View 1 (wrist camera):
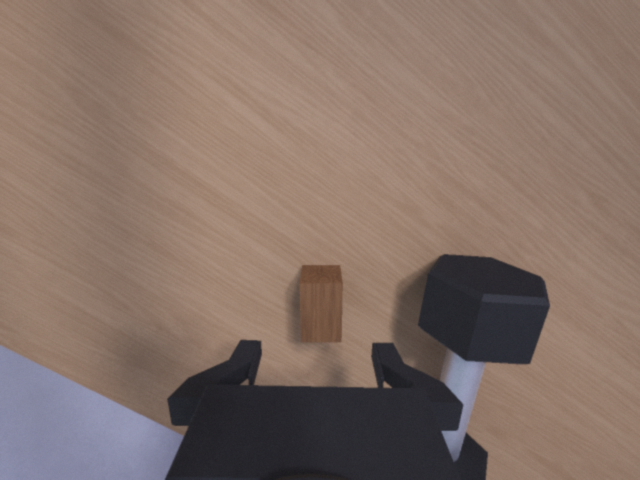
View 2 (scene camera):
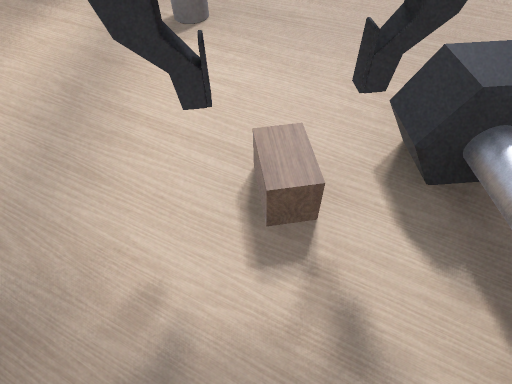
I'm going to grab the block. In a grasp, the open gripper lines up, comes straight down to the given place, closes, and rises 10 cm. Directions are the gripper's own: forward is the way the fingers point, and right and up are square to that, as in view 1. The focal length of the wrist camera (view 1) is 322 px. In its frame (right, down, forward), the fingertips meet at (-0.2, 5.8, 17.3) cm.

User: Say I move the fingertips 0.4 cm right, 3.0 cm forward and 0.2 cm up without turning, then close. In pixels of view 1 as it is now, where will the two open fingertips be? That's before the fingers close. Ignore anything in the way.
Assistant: (276, 314) and (370, 316)

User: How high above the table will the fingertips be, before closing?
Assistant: 3.3 cm

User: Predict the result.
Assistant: The fingers miss it, and close on air.

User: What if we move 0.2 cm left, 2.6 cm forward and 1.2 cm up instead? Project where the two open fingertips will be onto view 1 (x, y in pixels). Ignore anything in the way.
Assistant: (265, 302) and (363, 304)

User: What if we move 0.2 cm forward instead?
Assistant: (262, 344) and (371, 347)
